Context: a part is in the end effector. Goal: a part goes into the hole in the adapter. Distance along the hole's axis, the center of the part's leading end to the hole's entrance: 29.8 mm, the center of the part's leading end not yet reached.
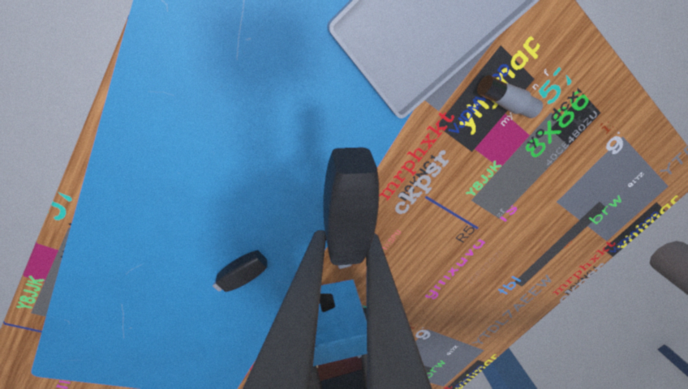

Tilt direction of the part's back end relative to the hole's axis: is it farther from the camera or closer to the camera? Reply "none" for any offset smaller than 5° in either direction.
none

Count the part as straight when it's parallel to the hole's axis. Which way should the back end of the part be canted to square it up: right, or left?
It should be canted left.

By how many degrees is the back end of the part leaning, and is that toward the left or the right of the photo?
2°, toward the right.

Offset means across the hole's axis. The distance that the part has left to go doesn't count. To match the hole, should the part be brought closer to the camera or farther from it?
Closer

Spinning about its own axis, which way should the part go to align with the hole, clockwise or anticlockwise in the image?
It should go anticlockwise.

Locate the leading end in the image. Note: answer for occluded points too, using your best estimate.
[344, 259]

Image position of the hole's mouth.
[326, 301]

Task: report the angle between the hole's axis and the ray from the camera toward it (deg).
32°

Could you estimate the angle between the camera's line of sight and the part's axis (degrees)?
40°

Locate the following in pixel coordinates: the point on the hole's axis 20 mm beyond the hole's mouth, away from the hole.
[326, 277]

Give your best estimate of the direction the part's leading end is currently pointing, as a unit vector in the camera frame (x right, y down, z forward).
[-0.06, 0.77, 0.63]

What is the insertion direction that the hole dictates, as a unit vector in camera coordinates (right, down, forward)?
[-0.02, 0.76, 0.65]

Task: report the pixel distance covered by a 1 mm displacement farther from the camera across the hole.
1.8

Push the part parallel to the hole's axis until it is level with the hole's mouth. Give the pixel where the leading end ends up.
[342, 297]

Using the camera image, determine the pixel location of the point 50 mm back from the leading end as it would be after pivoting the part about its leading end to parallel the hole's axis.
[348, 168]
